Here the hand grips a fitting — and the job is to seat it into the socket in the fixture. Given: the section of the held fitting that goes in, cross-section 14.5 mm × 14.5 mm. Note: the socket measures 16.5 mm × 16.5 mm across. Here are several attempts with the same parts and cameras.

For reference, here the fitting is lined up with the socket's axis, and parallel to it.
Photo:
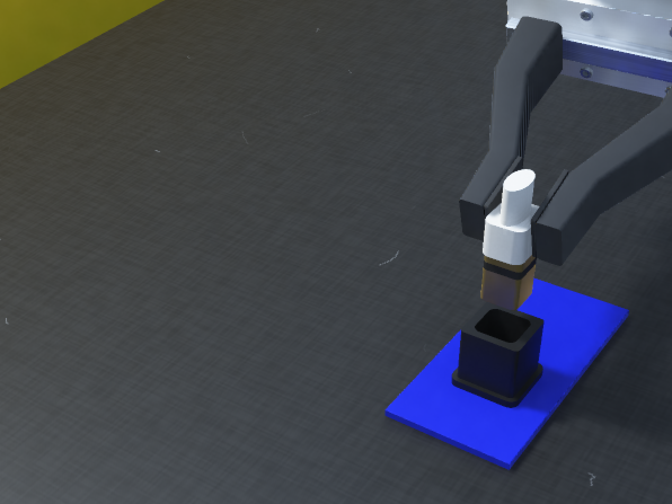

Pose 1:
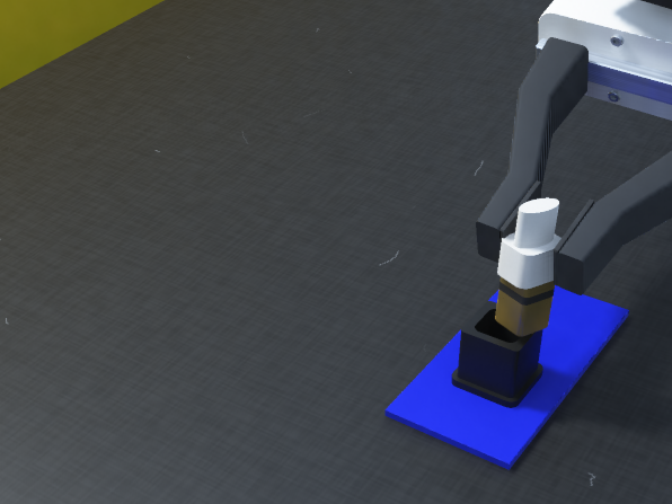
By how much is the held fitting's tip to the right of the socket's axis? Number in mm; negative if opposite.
6.3
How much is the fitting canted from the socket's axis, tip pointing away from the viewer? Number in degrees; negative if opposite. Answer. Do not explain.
-4
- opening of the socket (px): (502, 325)
